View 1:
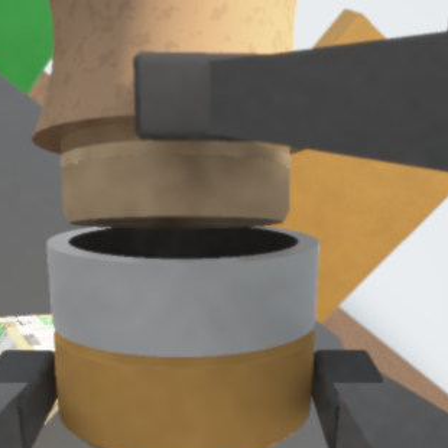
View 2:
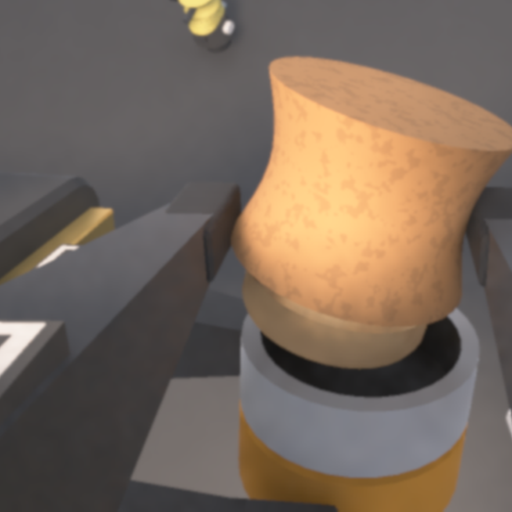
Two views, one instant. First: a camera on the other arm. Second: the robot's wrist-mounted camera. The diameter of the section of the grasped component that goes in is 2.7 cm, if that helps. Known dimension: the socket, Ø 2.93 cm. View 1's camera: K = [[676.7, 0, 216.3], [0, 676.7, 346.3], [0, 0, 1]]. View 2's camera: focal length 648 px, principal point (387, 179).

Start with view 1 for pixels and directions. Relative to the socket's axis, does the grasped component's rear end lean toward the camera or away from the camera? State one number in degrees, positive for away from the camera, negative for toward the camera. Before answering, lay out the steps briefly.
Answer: If it were straight, the grasped component would be seen about 83° from end-on
It's seen about 93° from end-on
Its rear end leans 93 - 83 = 10° away from the camera, so its leading end points toward the camera
Answer: 10
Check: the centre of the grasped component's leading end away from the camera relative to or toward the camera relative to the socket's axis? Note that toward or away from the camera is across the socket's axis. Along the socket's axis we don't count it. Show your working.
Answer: View 1: leading end at (177, 223), socket at (184, 238)
View 2: leading end at (332, 310), socket at (362, 331)
Let g be the gap along the axis, d the offset away from view 1's camera, and s the offset to the right in view 1
s ≈ -0.8 mm
In view 1 it looks 1.8 mm out along the axis: 0.99 g + 0.15 d = 1.8
In view 2 it looks -4.5 mm across the axis (right is positive): 1.0 d + 0.02 s = -4.5
Solving: g = 2.5 mm, d = -4.5 mm
Answer: Toward
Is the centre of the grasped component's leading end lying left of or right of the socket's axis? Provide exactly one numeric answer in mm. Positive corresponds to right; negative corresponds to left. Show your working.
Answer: Leading end at (177, 223), socket at (184, 238)
Gap along the axis ≈ 2.5 mm
Pushed straight in, it lands at (177, 244)
Its miss has a component of 6.5 px left
Scale that way ≈ 7.98 px/mm
Offset = 6.5 / 7.98 = 0.8 mm
Answer: -0.8
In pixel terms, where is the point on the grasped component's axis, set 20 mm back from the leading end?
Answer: (174, 50)
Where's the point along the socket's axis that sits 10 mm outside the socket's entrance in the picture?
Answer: (183, 158)
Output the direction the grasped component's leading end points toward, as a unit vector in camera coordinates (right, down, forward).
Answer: [0.01, 0.99, 0.12]
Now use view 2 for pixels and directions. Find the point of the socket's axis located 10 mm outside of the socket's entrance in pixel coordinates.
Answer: (368, 270)
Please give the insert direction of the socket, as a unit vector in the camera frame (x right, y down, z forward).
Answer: [-0.10, 0.93, 0.34]
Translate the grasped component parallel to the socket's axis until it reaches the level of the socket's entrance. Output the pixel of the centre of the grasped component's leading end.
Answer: (331, 325)
